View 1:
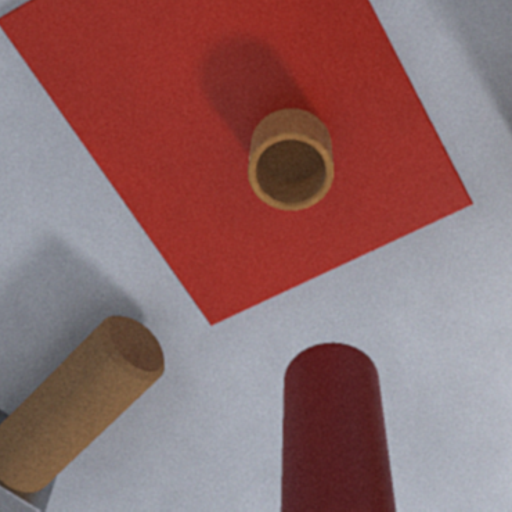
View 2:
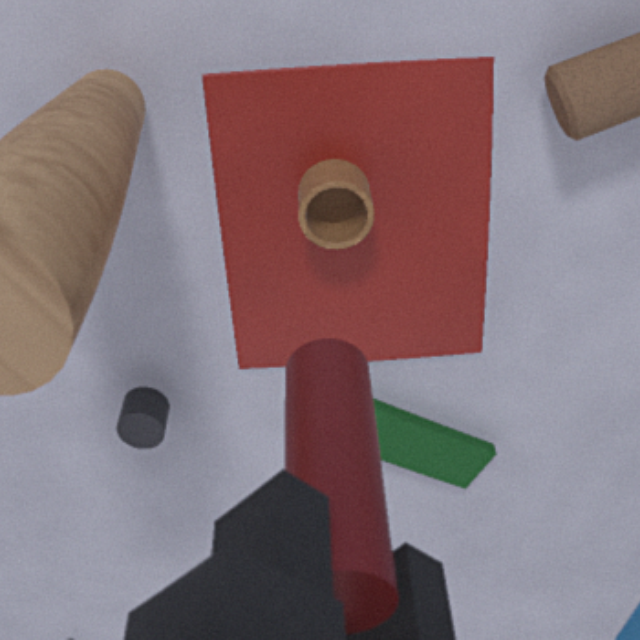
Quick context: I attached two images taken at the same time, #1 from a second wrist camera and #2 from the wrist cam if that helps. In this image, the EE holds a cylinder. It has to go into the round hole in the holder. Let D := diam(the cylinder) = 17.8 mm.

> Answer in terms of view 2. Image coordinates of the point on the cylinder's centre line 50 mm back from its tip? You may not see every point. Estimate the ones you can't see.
[337, 557]

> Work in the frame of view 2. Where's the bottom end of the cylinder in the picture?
[327, 372]

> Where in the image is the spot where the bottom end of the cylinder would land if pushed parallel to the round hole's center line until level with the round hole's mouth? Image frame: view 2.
[316, 199]

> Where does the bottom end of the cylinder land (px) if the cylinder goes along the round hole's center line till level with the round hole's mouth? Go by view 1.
[320, 182]

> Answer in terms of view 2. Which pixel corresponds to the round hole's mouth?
[336, 216]

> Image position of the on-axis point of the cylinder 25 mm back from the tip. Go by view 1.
[336, 480]

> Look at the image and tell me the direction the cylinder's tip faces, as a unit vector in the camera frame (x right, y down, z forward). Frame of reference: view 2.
[-0.01, -0.43, 0.90]

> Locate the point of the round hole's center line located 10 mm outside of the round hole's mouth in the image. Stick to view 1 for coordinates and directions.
[290, 189]

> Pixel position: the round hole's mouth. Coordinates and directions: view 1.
[290, 172]

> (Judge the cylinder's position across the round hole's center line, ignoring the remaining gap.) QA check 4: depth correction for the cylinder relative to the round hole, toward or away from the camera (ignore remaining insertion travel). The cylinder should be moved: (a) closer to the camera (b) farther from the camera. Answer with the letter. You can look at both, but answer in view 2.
b

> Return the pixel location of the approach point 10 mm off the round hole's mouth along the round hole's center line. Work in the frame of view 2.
[338, 231]

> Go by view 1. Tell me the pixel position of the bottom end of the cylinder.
[331, 381]

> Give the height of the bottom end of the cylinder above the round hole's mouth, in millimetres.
85.4 mm

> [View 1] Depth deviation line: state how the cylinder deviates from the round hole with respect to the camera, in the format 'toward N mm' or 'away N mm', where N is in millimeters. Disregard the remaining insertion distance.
away 3.0 mm

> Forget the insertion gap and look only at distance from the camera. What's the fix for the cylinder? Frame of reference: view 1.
Move it toward the camera.
